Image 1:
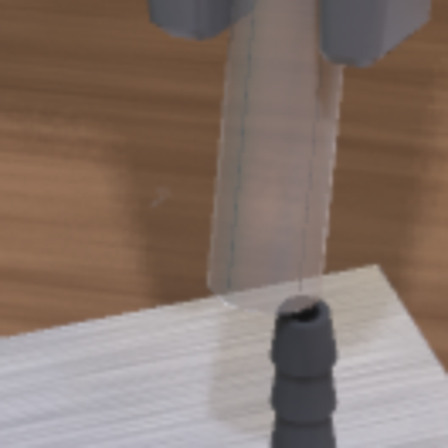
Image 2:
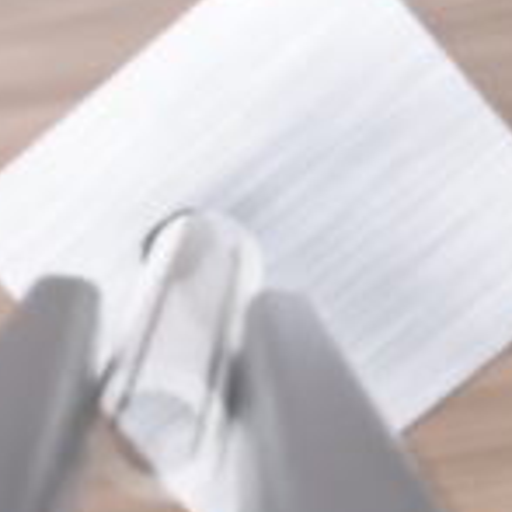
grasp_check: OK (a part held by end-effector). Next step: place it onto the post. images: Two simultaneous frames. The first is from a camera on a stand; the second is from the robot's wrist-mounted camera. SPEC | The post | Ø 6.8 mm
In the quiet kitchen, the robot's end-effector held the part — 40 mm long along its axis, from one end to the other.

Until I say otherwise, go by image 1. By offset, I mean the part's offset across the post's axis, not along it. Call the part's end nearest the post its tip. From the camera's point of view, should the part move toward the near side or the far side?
Toward the near side.

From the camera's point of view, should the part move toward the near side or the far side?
Toward the near side.

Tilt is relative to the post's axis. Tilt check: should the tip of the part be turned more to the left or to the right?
right

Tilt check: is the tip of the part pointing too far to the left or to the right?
left

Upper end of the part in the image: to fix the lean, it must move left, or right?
left

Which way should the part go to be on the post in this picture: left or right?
right

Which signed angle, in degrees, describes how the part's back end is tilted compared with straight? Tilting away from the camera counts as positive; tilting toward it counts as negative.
+11°

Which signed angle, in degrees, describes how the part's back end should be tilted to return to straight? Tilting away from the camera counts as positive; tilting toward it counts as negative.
-11°

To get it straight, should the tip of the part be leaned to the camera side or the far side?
Lean it 11° to the far side.
